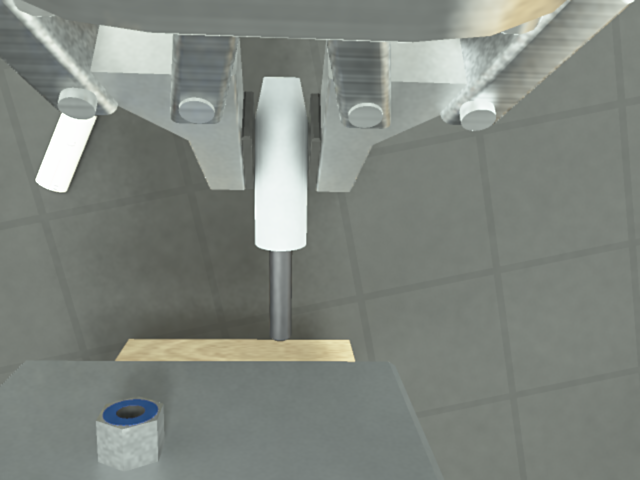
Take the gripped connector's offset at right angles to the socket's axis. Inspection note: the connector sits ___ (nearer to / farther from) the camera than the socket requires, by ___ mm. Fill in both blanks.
Farther from, 11.0 mm

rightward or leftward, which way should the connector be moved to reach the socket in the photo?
leftward

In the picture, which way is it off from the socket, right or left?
right

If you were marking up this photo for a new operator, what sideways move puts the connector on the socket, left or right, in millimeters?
Left, 25.1 mm

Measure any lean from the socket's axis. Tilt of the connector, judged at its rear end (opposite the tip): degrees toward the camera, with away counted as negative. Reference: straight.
4.1°
